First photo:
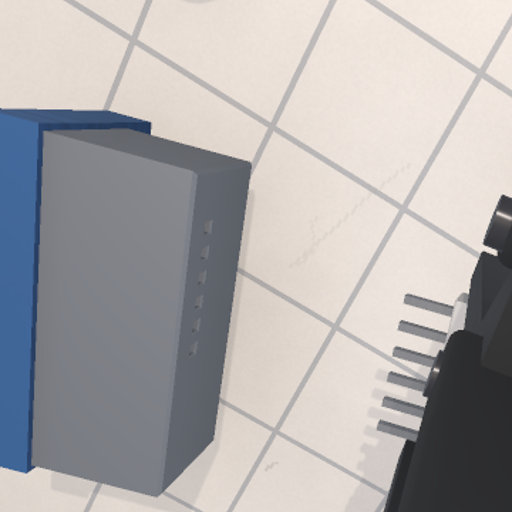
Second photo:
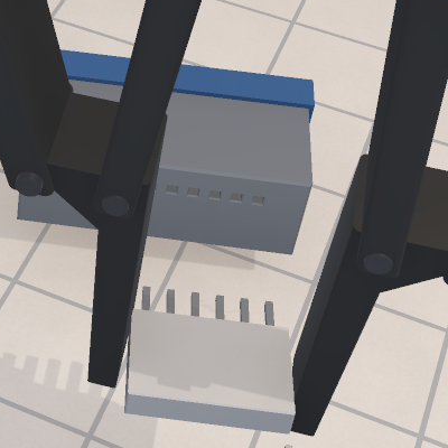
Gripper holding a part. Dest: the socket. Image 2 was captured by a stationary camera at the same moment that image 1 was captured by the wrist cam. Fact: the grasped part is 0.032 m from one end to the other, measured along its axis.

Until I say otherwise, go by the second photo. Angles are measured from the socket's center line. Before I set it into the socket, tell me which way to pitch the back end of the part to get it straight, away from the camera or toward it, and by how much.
Away from the camera by 5°
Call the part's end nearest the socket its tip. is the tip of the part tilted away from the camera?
yes
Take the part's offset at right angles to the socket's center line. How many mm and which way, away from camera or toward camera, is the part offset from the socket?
10 mm toward the camera.
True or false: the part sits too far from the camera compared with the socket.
False
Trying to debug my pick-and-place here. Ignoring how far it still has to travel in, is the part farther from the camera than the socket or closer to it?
Closer
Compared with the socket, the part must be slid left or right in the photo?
Left
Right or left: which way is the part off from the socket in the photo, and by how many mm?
Right, 1 mm
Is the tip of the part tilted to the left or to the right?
The tip is tilted to the left.
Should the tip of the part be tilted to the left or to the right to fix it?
The tip should be tilted to the right.
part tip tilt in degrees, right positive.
-2
